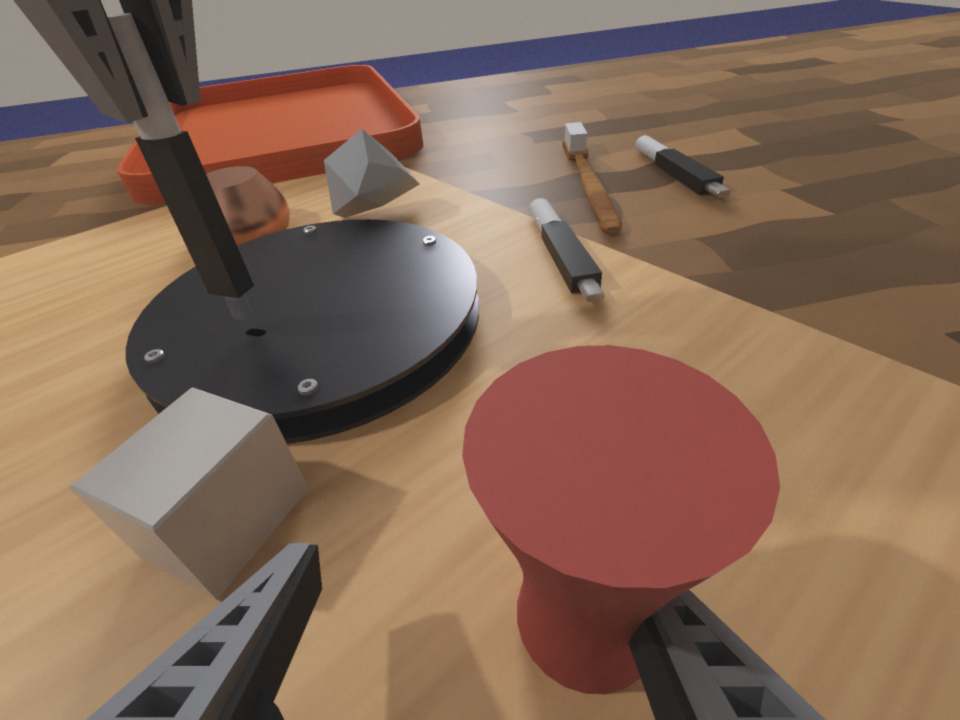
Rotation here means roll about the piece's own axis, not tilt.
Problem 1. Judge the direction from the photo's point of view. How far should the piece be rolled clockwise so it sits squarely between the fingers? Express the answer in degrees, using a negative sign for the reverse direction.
13
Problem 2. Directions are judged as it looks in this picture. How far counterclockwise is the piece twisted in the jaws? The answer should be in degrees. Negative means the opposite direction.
13
